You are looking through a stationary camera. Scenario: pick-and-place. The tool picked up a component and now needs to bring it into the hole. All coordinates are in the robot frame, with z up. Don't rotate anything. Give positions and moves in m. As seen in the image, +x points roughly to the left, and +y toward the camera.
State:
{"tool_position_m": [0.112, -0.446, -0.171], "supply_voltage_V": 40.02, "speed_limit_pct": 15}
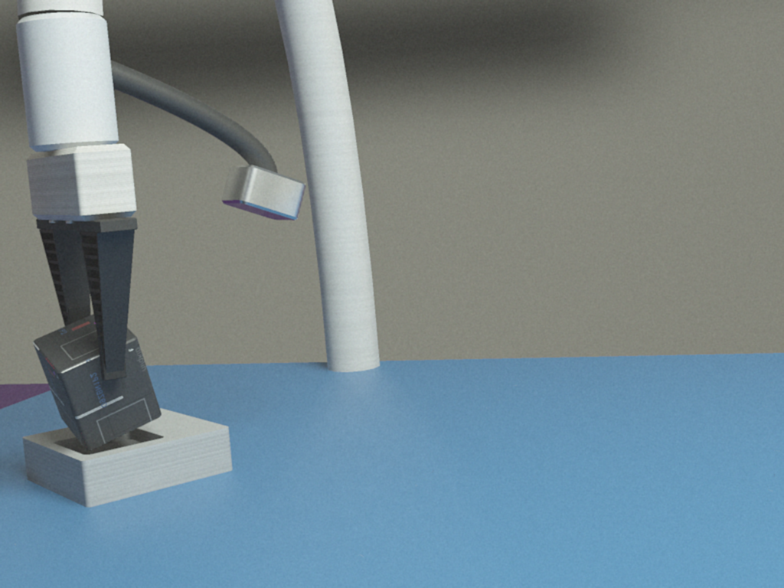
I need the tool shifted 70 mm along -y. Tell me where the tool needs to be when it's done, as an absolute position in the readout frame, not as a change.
[0.112, -0.516, -0.171]
